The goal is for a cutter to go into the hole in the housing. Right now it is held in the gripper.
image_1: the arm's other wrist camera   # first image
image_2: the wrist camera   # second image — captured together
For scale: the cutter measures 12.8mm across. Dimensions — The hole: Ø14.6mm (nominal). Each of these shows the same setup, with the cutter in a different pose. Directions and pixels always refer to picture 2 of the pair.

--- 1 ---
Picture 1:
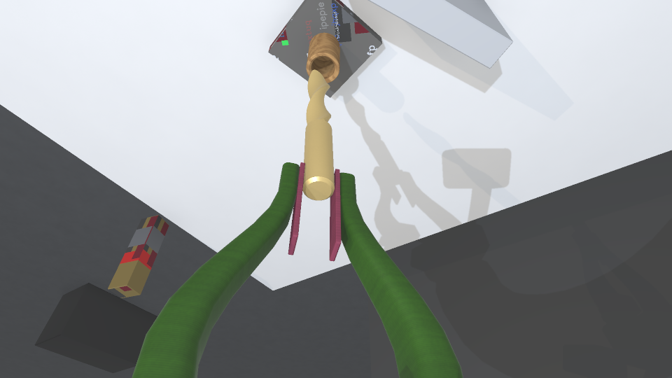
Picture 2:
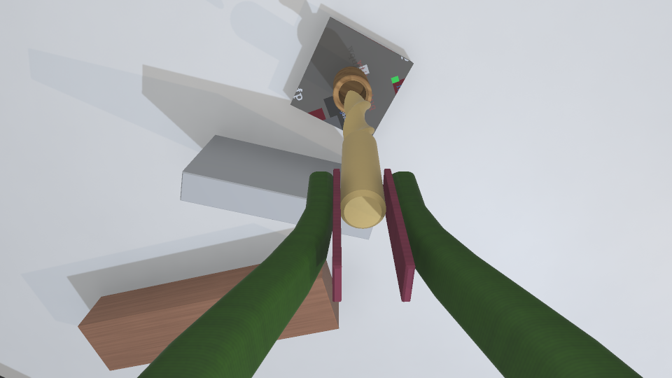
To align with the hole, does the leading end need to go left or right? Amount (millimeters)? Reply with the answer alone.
2 mm left

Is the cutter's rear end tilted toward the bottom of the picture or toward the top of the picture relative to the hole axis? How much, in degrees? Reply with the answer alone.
4° down

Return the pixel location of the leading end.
(357, 100)

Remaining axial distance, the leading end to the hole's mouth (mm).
12 mm

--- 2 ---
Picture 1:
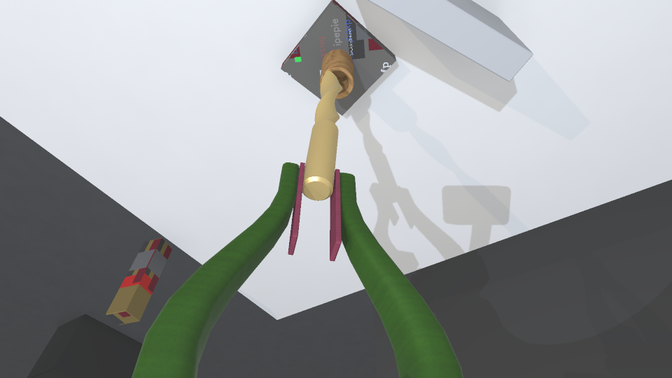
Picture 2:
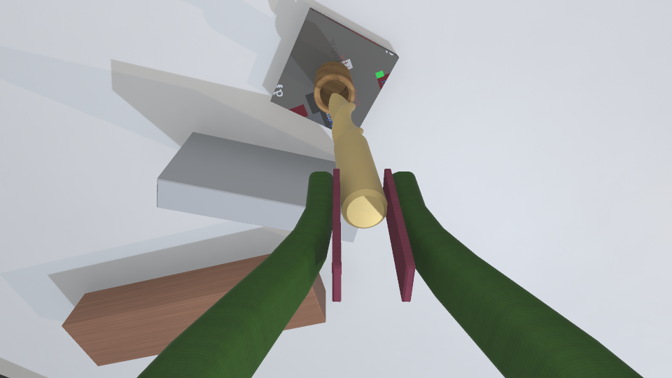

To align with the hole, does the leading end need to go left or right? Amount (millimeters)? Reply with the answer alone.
3 mm left

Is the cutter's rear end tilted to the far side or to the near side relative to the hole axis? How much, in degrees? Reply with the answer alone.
1° to the near side

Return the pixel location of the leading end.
(340, 102)

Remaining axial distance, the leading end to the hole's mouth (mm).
3 mm

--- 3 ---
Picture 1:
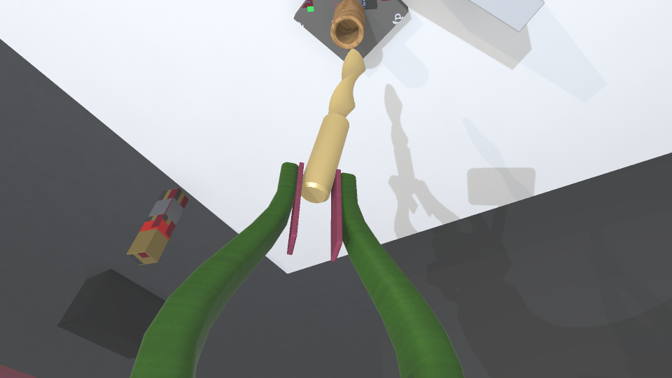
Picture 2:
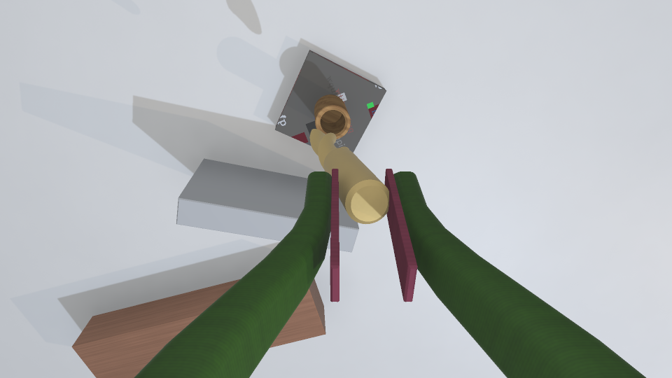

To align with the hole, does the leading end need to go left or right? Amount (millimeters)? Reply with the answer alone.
8 mm right

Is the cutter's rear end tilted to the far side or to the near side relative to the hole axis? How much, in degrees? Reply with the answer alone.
7° to the near side

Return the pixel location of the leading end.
(320, 138)

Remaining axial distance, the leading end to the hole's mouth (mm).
28 mm

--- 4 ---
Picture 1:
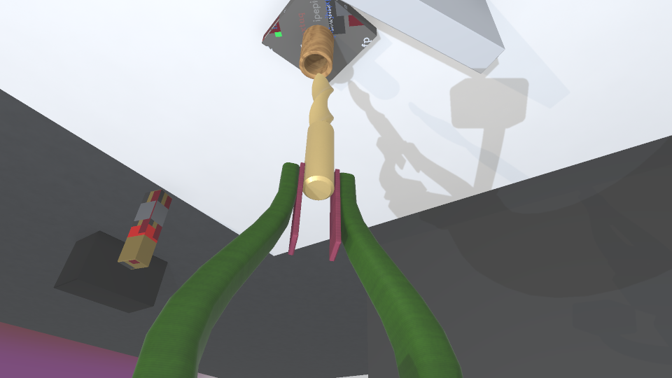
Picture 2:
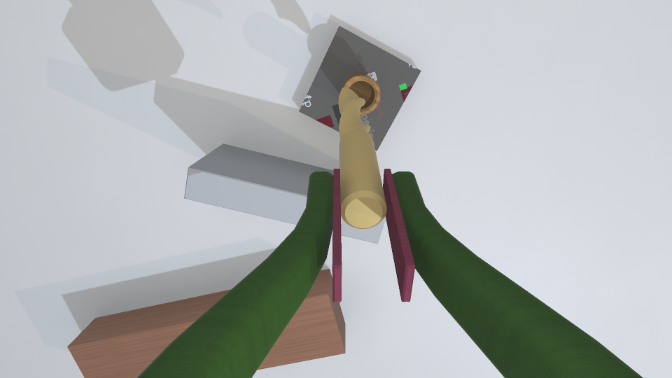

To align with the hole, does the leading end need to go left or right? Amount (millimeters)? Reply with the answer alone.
5 mm right

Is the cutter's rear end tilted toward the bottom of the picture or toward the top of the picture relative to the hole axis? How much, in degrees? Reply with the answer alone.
13° down

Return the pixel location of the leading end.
(351, 97)

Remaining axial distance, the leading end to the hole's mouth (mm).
14 mm

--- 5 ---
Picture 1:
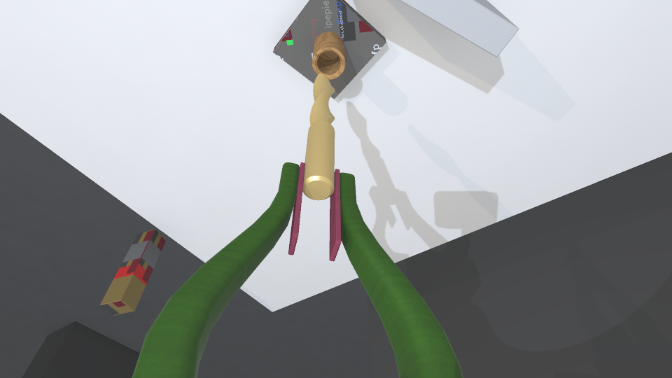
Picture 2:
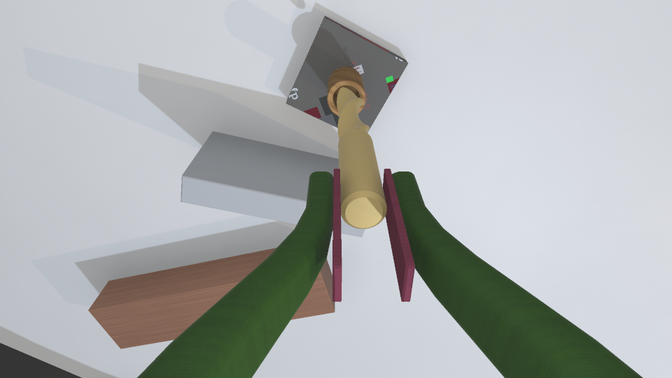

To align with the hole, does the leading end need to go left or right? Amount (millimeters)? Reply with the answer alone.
2 mm left

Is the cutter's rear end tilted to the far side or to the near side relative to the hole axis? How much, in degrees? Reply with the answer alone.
0°

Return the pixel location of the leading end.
(349, 97)

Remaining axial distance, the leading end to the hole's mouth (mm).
14 mm
